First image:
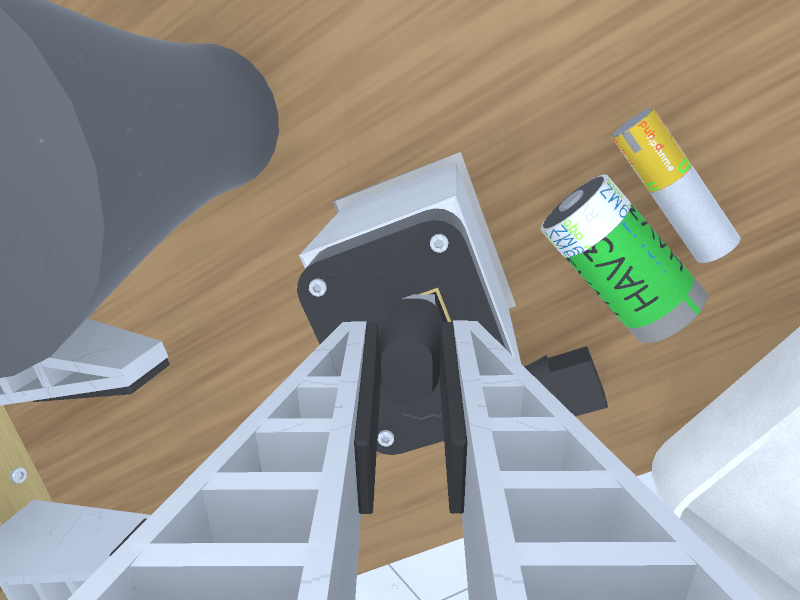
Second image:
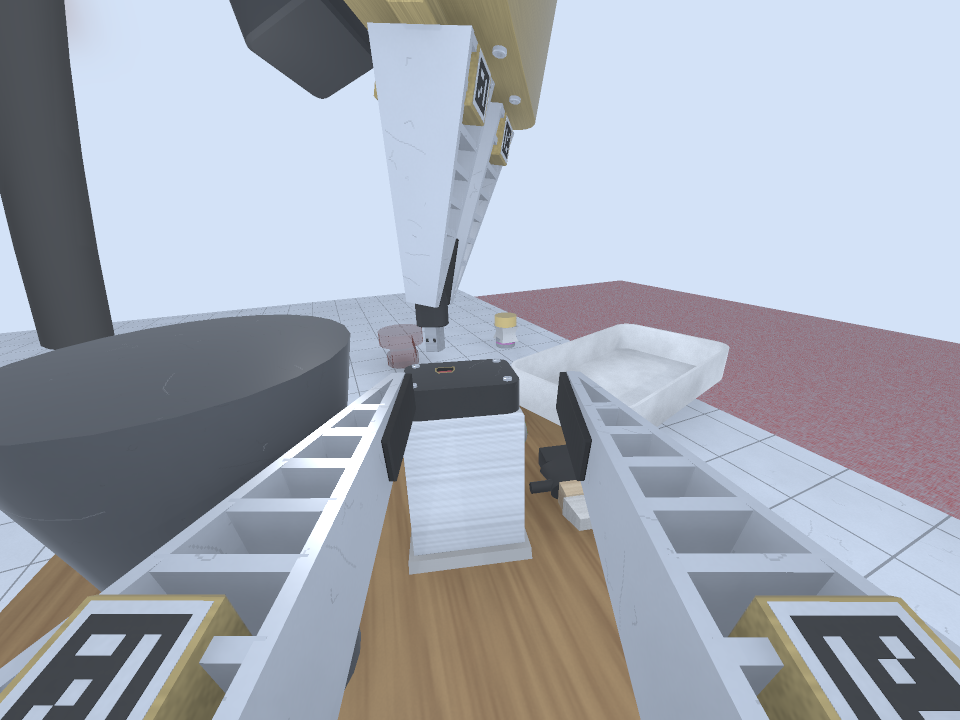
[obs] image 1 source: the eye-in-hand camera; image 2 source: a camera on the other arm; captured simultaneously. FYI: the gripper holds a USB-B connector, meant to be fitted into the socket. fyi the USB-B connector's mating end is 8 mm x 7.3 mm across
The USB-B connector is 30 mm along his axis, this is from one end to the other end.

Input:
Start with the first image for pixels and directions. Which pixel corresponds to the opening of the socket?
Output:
[426, 313]

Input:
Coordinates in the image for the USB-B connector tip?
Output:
[417, 312]

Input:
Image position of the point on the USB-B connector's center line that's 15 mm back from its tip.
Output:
[412, 339]

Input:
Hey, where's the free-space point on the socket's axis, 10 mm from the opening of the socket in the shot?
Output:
[424, 329]

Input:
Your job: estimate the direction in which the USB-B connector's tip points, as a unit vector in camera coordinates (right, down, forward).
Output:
[0.08, -0.32, 0.94]

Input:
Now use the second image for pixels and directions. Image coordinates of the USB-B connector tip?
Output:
[434, 350]

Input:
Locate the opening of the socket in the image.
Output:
[445, 370]

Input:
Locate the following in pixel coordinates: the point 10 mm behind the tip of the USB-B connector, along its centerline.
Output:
[433, 329]

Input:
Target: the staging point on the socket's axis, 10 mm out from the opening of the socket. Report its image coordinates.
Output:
[443, 350]

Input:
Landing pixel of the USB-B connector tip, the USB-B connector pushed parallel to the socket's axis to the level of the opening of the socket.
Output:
[436, 370]

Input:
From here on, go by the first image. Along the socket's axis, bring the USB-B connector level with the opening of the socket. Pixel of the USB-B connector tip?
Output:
[420, 296]

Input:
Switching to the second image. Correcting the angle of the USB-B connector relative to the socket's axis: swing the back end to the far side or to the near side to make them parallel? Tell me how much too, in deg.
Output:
0 degrees

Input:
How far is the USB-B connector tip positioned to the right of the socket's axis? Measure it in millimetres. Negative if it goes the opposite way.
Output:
-4.2

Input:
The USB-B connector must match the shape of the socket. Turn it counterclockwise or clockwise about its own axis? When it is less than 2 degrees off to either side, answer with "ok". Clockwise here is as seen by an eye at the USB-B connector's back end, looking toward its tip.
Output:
Counterclockwise
